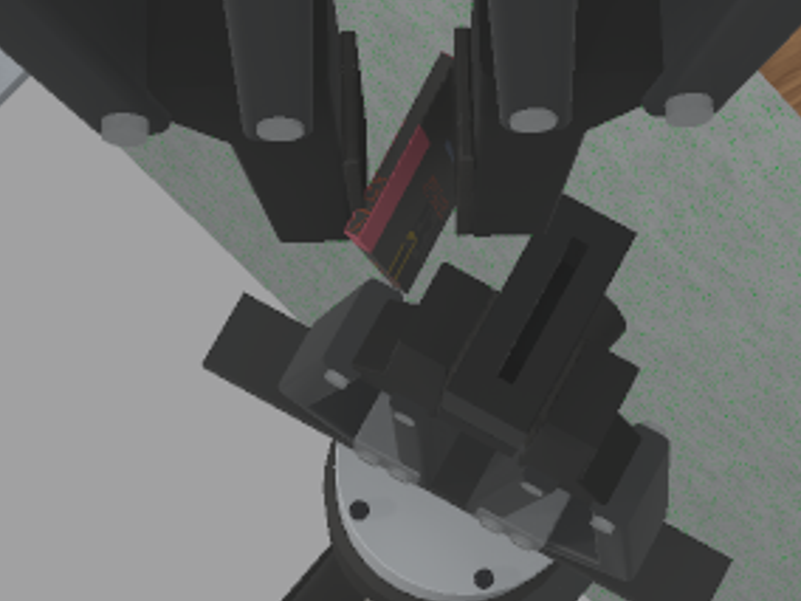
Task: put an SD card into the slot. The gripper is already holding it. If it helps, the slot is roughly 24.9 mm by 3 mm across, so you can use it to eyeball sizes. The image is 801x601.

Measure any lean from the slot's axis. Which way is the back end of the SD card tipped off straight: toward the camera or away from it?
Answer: The back end is tipped toward the camera.
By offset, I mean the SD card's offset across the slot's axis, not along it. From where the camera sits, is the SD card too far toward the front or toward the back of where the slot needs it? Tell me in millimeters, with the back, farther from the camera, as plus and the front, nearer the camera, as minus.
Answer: +2.4 mm
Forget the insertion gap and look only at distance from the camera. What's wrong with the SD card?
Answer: Too far from the camera.
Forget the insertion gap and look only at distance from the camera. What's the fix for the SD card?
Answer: Move it toward the camera.
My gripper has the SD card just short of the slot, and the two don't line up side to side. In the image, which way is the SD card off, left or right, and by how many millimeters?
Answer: Left, 18.1 mm
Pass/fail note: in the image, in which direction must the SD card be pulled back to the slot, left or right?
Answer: Right
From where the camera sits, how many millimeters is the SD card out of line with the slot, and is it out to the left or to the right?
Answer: 18.1 mm, to the left
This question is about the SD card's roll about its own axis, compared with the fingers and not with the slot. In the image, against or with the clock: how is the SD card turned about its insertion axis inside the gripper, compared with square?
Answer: with the clock
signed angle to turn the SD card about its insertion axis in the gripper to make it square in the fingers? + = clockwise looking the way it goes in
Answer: -31°
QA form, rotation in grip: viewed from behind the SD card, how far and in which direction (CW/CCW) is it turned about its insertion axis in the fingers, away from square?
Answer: 31° CW
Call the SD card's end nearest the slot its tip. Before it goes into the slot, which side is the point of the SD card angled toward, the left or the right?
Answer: It's angled toward the right.
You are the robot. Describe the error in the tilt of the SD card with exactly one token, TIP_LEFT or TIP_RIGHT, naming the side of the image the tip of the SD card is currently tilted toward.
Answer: TIP_RIGHT
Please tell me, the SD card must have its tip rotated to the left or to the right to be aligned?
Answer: To the left.
